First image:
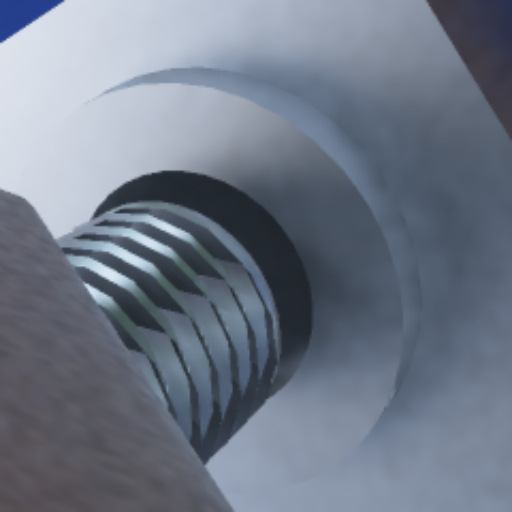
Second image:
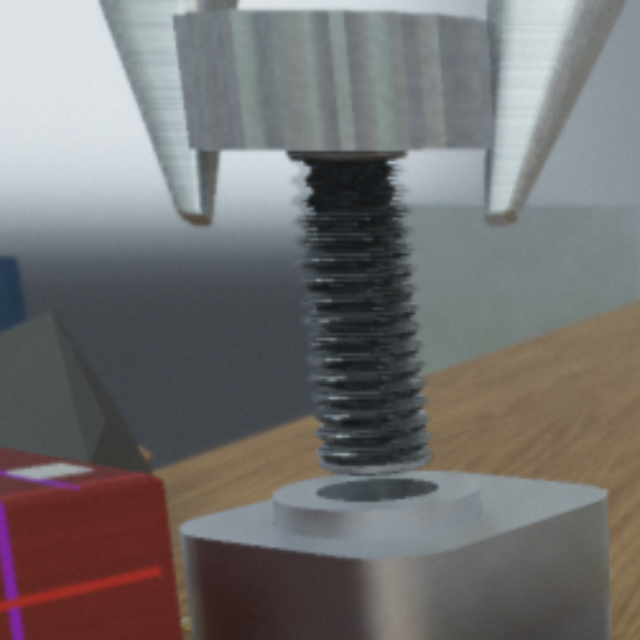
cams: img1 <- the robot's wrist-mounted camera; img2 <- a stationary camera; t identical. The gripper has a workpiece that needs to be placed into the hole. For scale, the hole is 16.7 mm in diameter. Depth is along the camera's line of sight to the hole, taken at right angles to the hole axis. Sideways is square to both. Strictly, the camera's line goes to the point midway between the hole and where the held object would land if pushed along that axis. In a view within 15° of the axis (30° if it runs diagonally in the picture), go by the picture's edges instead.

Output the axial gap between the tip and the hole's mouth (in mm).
3.6 mm

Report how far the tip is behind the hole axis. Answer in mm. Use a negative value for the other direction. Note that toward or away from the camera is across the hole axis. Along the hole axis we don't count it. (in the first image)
0.0

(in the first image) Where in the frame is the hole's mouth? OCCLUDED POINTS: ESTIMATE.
(191, 293)

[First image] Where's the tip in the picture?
(170, 316)

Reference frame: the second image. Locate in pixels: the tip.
(376, 463)

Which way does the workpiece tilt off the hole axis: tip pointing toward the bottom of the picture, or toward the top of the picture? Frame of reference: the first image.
down

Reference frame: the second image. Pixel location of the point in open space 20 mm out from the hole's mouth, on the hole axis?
(366, 345)

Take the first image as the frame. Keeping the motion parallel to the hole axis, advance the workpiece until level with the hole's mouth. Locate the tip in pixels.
(193, 295)

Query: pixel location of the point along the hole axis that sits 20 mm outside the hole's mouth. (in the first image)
(37, 434)

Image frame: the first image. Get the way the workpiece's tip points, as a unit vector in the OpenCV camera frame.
[0.48, -0.20, 0.85]

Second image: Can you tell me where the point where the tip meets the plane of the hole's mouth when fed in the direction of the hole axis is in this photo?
(378, 489)

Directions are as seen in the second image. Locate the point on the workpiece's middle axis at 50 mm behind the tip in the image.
(340, 83)

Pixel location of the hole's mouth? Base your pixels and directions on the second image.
(378, 489)
